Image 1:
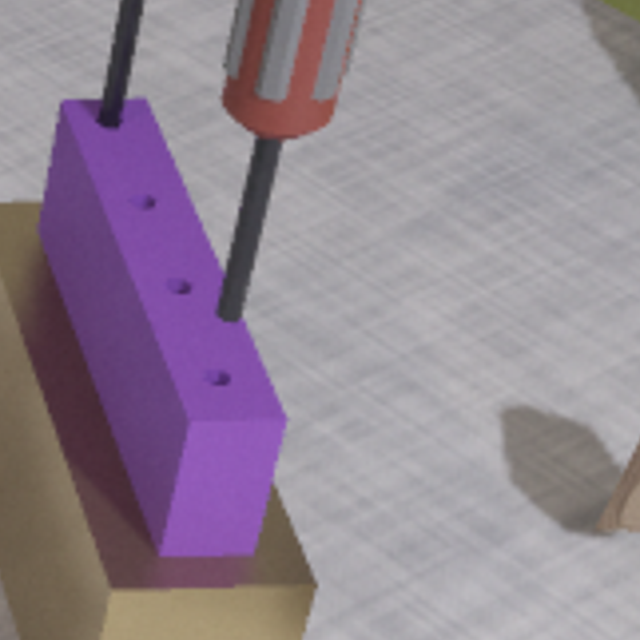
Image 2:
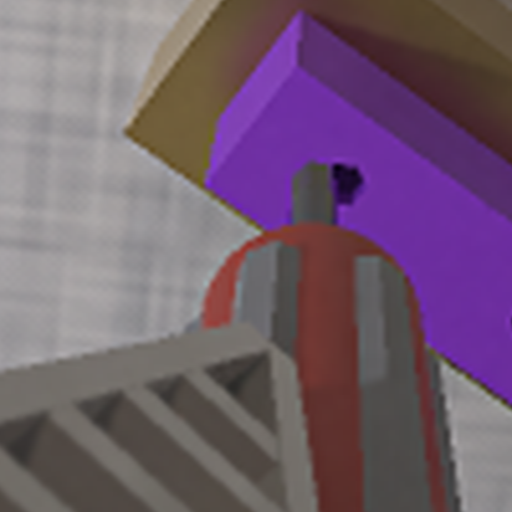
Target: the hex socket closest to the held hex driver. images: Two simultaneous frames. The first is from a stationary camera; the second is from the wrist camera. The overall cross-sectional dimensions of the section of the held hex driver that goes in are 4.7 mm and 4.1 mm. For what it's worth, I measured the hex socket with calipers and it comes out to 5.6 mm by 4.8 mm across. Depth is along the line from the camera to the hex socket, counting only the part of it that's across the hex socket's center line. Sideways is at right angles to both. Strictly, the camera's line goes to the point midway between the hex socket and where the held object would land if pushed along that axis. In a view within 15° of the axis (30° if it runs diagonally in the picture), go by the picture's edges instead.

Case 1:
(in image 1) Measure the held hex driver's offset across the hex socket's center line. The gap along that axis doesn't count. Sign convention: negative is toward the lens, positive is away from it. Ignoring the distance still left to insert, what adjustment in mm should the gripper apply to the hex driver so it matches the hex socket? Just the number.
6.8
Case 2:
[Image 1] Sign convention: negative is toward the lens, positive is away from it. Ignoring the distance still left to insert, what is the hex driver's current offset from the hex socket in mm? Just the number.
-6.8
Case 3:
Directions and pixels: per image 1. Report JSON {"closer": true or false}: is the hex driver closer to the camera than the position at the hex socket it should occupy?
{"closer": true}
